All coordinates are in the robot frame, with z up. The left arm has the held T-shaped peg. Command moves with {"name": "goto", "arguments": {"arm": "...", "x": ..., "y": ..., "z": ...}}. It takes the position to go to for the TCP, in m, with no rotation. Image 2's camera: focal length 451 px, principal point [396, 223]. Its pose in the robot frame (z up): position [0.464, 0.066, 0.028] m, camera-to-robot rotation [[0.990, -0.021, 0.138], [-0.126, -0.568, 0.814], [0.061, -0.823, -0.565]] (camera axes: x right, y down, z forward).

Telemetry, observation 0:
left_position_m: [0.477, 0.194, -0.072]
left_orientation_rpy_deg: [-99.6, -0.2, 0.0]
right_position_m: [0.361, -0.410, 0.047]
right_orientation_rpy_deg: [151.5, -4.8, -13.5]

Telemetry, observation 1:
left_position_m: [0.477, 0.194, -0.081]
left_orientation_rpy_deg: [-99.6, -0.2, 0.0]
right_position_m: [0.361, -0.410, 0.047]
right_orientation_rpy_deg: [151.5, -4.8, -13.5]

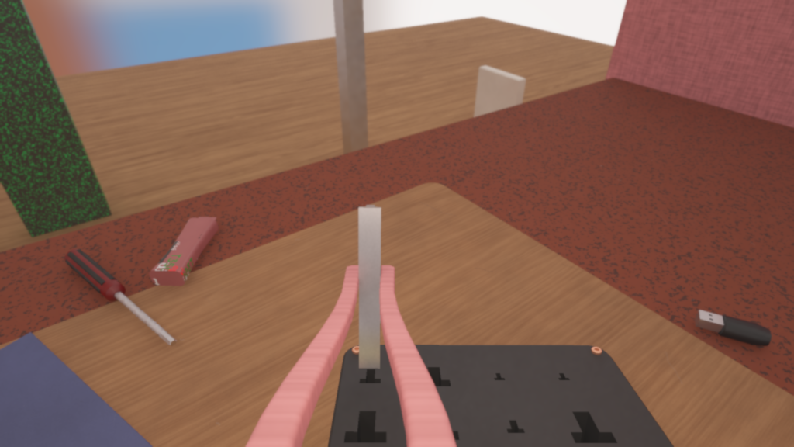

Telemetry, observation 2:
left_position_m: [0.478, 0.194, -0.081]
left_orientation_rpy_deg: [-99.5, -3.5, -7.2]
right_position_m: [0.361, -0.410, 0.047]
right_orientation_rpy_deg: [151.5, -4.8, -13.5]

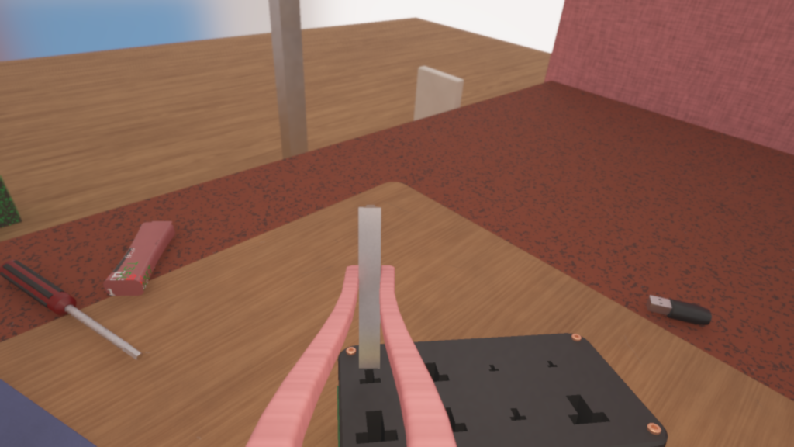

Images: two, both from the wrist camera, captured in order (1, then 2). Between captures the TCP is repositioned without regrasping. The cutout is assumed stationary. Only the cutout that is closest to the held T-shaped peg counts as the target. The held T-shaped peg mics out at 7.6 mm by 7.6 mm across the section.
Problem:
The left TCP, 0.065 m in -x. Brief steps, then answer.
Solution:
Now at [0.478, 0.194, -0.081]
Move by [-0.065, 0.000, 0.000]
x: 0.478 - 0.065 = 0.413
y: 0.194 + 0.000 = 0.194
z: -0.081 + 0.000 = -0.081
Answer: {"name": "goto", "arguments": {"arm": "left", "x": 0.413, "y": 0.194, "z": -0.081}}
